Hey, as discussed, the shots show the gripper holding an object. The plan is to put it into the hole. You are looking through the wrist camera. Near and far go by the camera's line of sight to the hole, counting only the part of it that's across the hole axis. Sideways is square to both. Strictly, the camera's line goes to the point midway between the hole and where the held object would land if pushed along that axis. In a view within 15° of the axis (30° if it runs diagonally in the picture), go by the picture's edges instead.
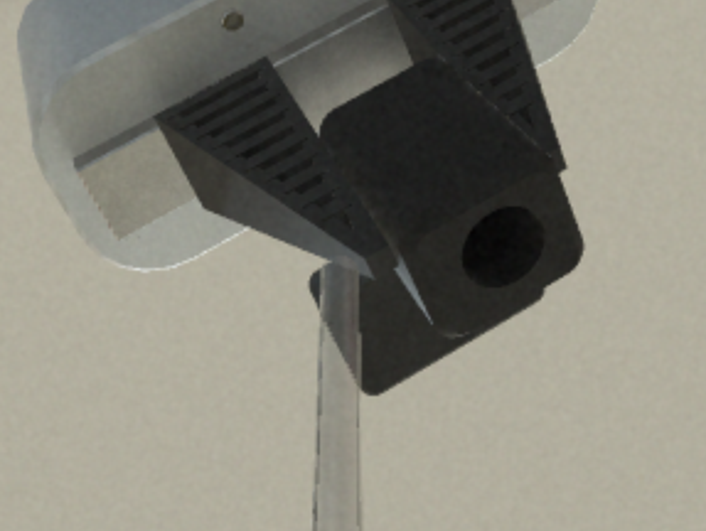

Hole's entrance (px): (503, 247)
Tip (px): (339, 271)
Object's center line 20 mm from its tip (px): (338, 370)
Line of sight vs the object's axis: 35 degrees
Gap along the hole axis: 8.3 mm
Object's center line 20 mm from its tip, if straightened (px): (395, 365)
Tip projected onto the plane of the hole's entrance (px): (320, 239)
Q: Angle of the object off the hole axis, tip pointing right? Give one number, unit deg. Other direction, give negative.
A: 17
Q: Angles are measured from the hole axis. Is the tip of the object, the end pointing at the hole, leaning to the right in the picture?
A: Yes
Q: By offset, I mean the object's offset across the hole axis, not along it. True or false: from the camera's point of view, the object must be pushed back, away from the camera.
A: True
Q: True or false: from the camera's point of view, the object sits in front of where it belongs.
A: True
